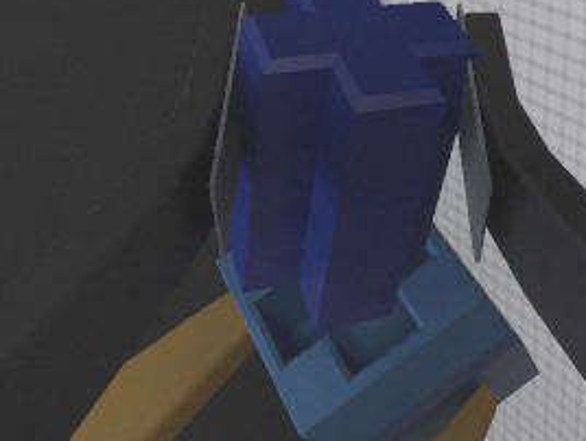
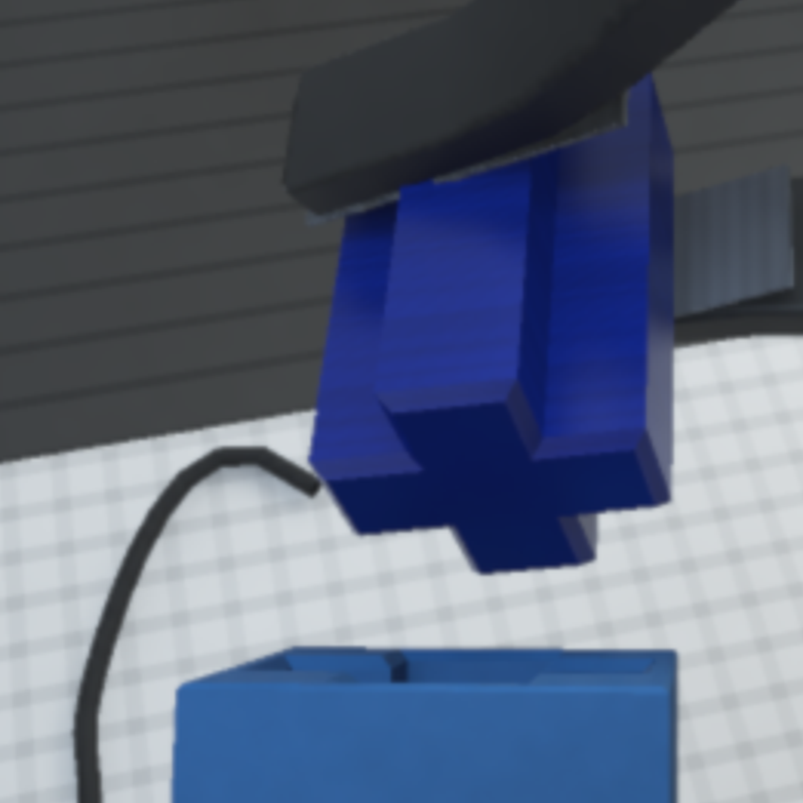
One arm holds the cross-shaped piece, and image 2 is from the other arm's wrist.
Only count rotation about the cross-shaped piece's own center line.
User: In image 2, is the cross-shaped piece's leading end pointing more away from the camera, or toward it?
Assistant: Toward
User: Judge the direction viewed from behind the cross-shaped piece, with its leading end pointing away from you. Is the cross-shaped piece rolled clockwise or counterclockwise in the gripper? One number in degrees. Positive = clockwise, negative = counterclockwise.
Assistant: -19
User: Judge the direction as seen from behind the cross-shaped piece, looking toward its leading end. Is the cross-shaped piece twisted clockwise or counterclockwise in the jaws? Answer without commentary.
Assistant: Counterclockwise
